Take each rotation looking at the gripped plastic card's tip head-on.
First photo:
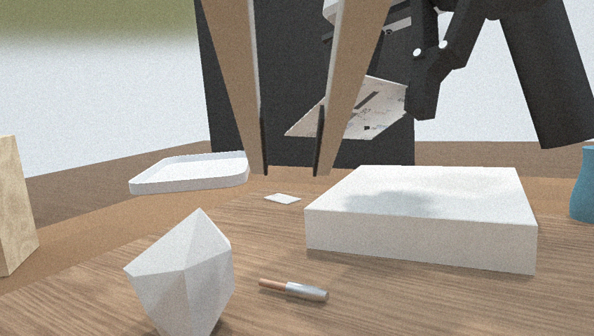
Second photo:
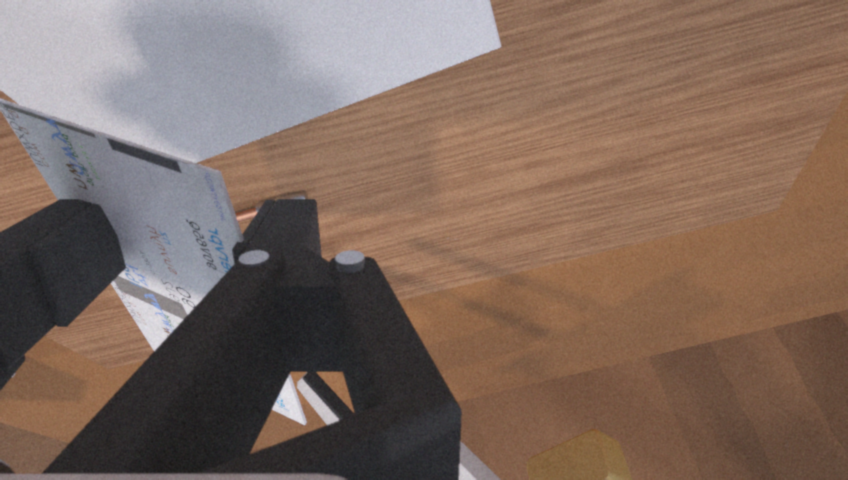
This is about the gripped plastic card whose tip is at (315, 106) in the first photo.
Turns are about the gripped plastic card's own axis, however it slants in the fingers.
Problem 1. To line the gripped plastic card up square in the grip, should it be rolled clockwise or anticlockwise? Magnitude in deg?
clockwise, 26 degrees

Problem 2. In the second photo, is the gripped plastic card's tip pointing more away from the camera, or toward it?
away
